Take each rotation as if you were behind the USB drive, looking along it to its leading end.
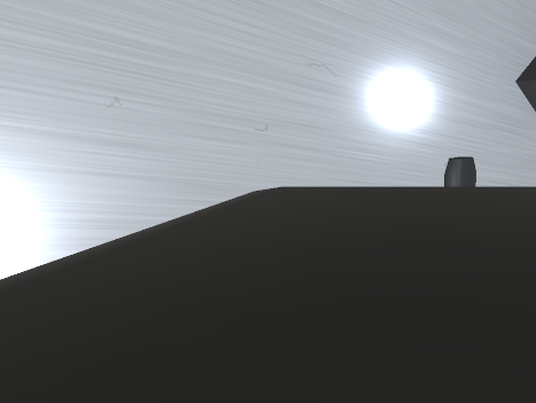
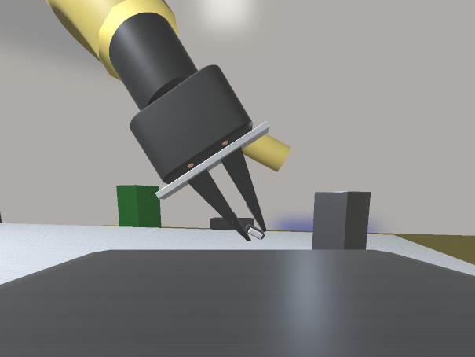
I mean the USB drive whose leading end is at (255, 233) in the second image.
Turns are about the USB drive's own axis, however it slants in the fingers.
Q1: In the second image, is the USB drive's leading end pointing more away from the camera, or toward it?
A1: Toward
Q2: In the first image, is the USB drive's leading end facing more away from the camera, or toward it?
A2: Away
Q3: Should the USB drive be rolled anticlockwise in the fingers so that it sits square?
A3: Yes
